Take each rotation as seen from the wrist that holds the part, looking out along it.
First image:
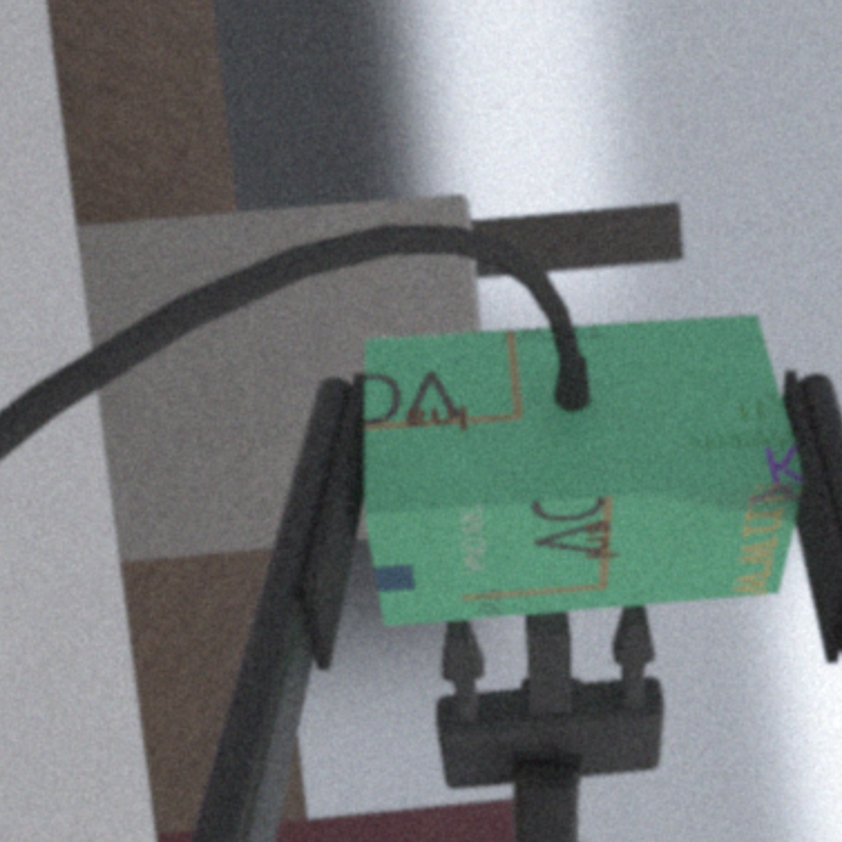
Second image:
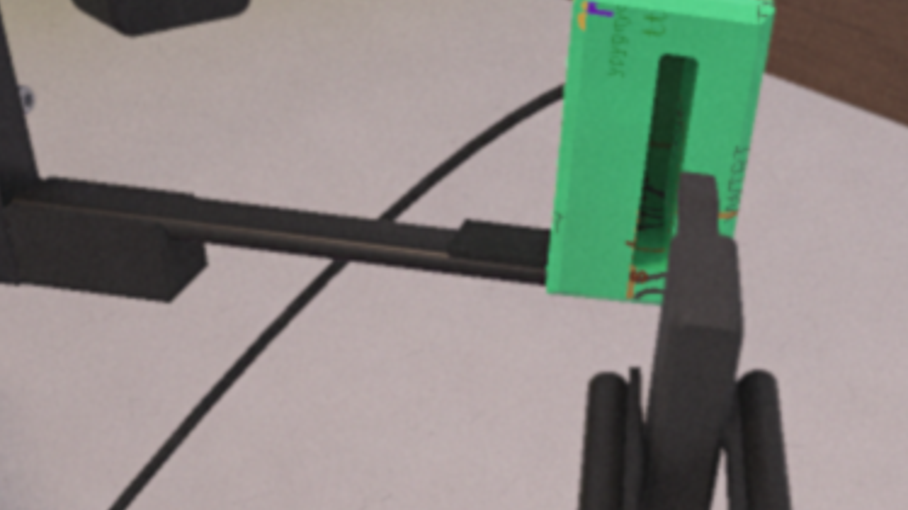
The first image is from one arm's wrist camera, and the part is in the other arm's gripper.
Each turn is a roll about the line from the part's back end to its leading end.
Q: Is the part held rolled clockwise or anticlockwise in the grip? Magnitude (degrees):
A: 9° clockwise
